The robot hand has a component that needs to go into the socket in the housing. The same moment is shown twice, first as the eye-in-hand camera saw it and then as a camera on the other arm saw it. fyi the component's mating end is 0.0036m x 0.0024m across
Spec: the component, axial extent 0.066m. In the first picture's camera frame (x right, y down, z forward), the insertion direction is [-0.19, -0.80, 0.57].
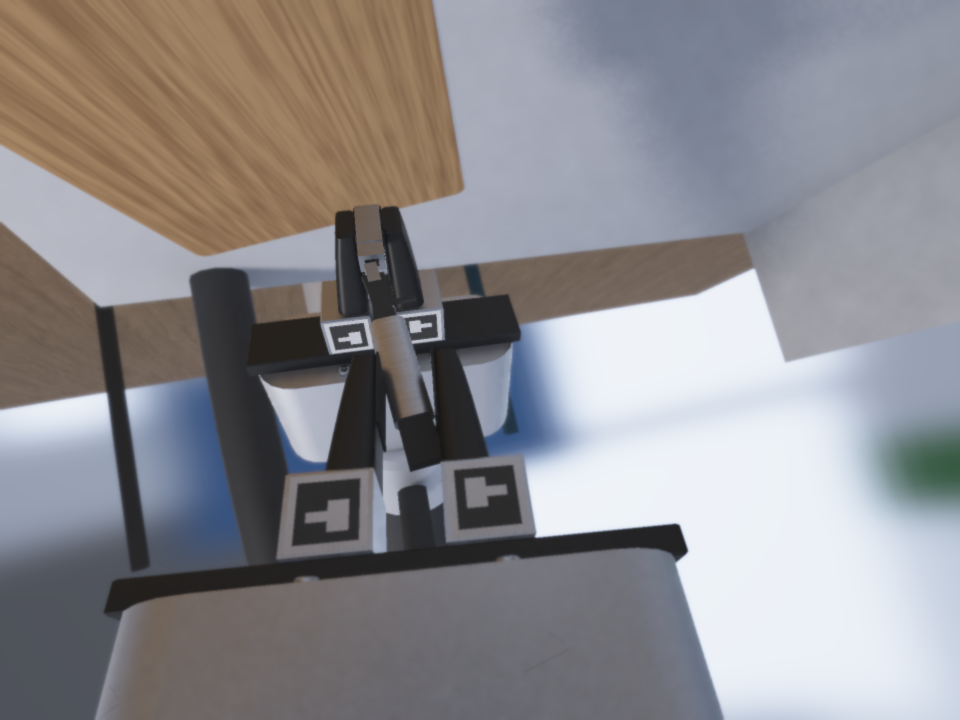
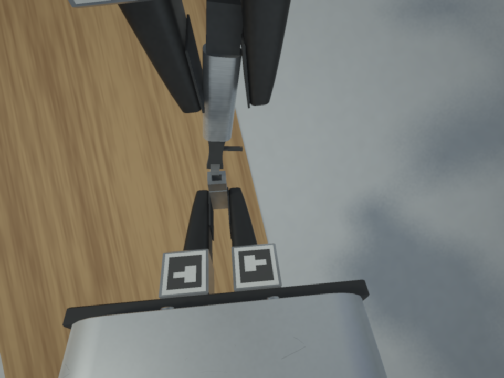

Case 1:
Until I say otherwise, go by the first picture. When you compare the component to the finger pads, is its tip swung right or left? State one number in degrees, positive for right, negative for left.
-12
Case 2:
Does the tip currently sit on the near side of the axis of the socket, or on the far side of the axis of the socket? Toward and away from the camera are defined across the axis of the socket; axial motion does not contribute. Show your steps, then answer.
The first picture: tip at [370, 265], socket at [372, 263]
The second picture: tip at [214, 173], socket at [216, 177]
Let g be the gap along the axis, d the offset away from the first picture's camera, and s the offset to the right in the first picture
s ≈ -0.7 mm
In the first picture it looks 0.7 mm out along the axis: 0.69 g + 0.73 d = 0.7
In the second picture it looks 1.9 mm out along the axis: 0.55 g - 0.82 d - 0.13 s = 1.9
Solving: g = 2.0 mm, d = -0.9 mm
Answer: near side
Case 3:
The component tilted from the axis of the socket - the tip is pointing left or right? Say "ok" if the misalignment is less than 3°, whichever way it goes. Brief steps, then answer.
Tip at [370, 265]
50 mm back along its center line: [410, 404]
If it were straight, that would be at [384, 410]
The difference has a component of 26.5 px right
At about 4.17 px/mm, that's 26.5 / 4.17 = 6.4 mm
Its tail end leans asin(6.4 / 50) = 7° that way, so its tip points left
Answer: left
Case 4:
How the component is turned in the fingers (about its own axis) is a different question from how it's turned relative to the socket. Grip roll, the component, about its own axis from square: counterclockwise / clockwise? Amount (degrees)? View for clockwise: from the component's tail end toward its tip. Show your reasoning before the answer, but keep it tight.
Across its tip, its midline runs from [364, 266] to [376, 264]
Square in the fingers, that would run from [364, 266] to [376, 264]
So it's rolled about 0°
Answer: 0°
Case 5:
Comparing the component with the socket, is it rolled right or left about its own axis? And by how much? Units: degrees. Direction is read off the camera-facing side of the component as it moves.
0°
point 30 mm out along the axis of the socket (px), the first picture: [380, 341]
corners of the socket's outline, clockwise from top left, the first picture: [364, 260], [378, 258], [380, 265], [366, 267]
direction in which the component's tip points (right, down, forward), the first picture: [-0.31, -0.78, 0.55]
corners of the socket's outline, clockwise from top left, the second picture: [211, 174], [221, 174], [221, 180], [211, 180]
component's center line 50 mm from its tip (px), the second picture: [221, 66]
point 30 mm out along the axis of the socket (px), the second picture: [208, 127]
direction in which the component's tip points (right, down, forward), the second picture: [-0.15, 0.52, 0.84]
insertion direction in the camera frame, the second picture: [-0.02, 0.51, 0.86]
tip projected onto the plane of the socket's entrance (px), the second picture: [215, 175]
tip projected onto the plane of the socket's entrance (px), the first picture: [369, 261]
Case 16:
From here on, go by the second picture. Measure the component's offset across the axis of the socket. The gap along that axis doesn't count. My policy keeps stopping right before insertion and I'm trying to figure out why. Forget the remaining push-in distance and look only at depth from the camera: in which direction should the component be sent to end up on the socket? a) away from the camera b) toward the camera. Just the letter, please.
b
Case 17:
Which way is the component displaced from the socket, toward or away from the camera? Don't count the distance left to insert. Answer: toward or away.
away
